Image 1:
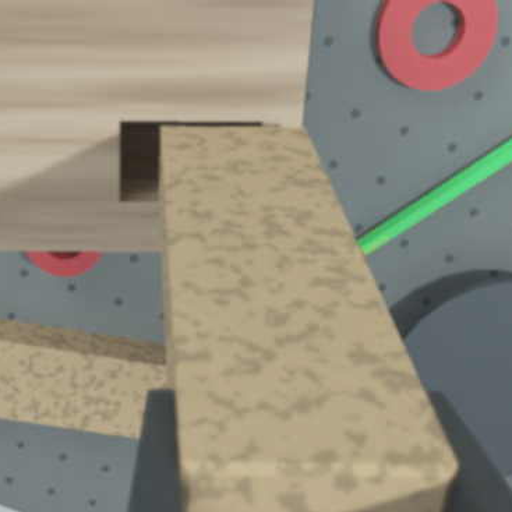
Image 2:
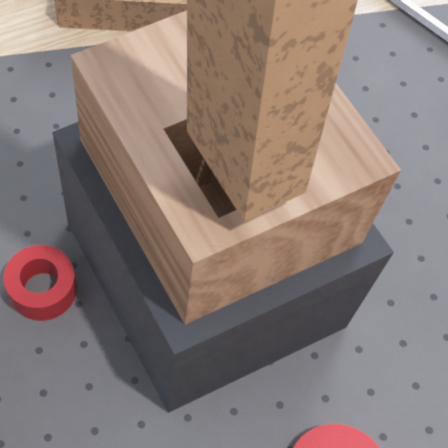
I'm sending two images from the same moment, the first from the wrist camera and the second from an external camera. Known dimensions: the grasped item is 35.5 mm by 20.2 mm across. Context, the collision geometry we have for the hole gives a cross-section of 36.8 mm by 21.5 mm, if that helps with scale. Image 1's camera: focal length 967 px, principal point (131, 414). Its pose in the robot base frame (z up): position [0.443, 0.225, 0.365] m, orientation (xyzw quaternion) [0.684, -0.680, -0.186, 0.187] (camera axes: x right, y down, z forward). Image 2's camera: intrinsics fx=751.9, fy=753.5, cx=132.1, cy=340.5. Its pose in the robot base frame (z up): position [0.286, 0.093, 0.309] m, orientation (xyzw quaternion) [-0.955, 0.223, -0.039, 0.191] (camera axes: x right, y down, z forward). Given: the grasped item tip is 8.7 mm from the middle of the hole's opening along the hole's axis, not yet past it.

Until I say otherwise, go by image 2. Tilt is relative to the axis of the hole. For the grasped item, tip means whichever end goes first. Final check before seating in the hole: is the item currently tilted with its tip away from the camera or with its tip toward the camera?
It is tilted with its tip 1.9° away from the camera.

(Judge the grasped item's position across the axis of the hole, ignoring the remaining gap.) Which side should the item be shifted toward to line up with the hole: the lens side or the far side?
the far side

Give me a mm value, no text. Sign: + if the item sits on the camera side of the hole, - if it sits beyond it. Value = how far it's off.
6.5

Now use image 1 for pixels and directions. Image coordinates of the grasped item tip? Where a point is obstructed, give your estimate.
(229, 165)

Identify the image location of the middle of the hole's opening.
(189, 162)

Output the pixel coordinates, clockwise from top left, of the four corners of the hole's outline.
(119, 120), (262, 121), (256, 203), (119, 202)

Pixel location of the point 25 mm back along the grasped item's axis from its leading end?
(238, 202)

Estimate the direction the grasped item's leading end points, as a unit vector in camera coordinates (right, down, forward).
[0.01, -0.56, 0.83]

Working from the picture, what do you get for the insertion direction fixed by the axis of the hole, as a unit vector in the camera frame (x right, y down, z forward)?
[0.00, -0.51, 0.86]

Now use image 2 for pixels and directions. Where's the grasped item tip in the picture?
(244, 163)

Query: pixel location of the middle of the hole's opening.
(220, 159)

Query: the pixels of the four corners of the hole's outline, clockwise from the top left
(162, 128), (222, 104), (280, 191), (218, 218)

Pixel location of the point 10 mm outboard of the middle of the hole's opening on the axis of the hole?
(223, 139)

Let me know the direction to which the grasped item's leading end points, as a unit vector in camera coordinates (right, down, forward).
[0.07, 0.36, 0.93]

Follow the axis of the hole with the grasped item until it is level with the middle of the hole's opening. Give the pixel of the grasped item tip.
(241, 180)

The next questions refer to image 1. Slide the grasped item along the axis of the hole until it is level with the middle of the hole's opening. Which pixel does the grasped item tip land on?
(226, 155)

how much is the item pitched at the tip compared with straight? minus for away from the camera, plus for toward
+3.3°

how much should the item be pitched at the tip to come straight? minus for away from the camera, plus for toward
-3.3°
